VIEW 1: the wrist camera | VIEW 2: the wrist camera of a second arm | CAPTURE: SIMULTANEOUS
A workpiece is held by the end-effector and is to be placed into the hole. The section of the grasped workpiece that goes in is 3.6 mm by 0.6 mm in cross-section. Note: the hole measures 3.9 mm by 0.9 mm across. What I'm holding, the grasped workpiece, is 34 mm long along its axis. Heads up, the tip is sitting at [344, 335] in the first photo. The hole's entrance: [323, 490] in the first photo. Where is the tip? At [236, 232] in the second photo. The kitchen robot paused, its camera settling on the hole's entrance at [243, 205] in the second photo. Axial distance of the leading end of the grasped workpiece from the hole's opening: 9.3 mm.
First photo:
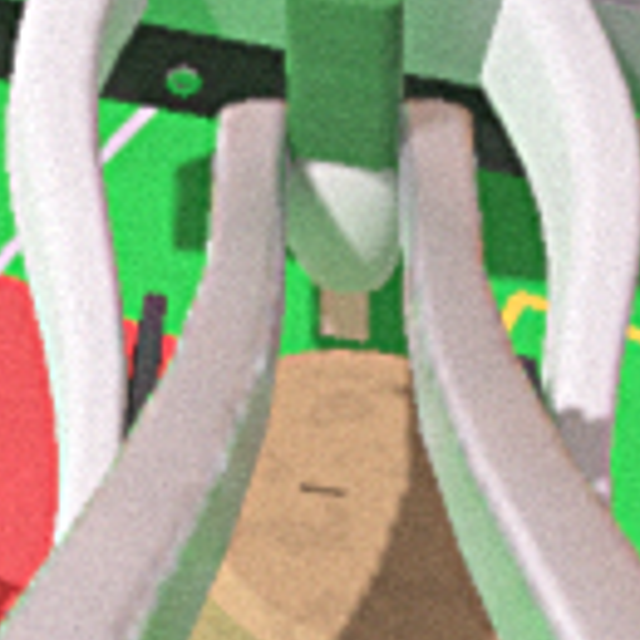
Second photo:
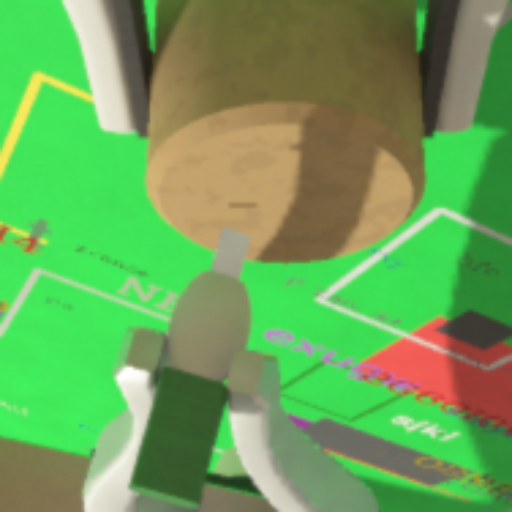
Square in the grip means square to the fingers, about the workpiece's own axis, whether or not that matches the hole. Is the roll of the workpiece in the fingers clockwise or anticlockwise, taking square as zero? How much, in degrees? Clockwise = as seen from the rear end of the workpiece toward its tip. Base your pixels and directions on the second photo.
Unclear from this view: somewhere between 43° clockwise and 8° clockwise. A closer look or another angle would help.
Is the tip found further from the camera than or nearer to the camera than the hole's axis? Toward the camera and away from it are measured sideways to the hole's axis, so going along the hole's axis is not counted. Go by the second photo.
Nearer
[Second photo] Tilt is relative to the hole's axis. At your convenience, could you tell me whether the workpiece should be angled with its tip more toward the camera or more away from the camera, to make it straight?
Away
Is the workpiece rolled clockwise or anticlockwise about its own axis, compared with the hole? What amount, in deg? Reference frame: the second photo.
Unclear from this view: probably between 42° clockwise and 7° clockwise. A closer look or another angle would help.
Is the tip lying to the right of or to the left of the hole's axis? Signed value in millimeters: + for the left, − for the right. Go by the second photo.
+0.8
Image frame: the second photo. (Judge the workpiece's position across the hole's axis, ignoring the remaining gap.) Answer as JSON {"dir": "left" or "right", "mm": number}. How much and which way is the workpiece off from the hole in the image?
{"dir": "left", "mm": 0.8}
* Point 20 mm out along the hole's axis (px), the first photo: [384, 309]
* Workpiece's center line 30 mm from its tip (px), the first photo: [344, 32]
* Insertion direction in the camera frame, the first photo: [-0.23, 0.79, 0.58]
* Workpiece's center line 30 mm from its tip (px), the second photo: [172, 464]
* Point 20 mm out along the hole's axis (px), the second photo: [240, 342]
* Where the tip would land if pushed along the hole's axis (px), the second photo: [237, 167]
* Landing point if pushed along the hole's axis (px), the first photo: [319, 414]
